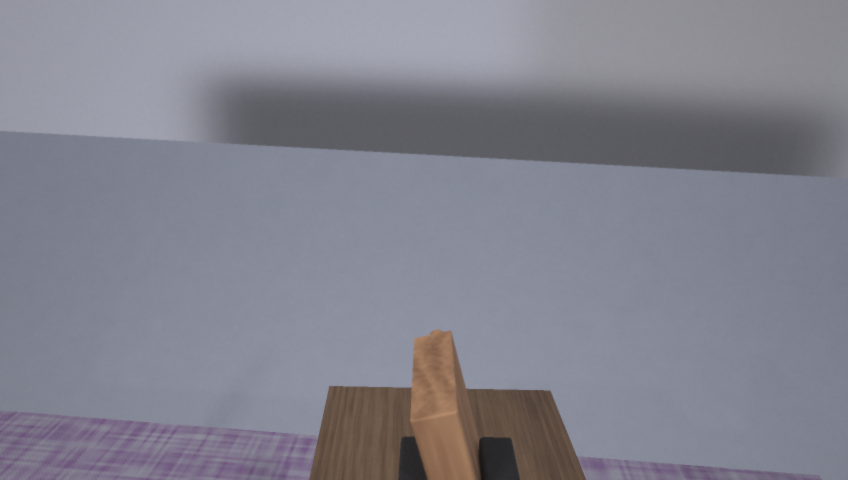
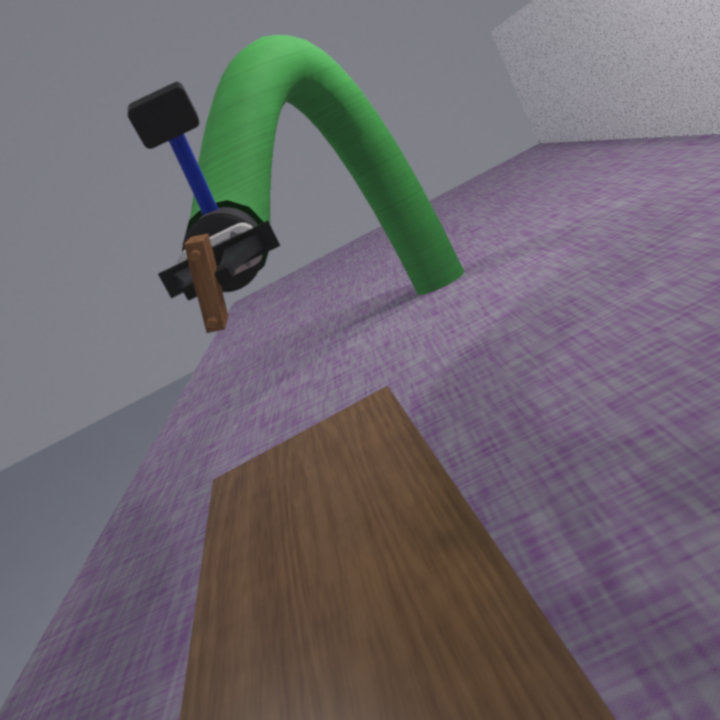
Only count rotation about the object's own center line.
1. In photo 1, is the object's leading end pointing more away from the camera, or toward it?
away
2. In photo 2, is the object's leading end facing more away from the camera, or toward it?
toward
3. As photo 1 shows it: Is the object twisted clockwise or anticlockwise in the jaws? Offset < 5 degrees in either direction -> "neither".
anticlockwise
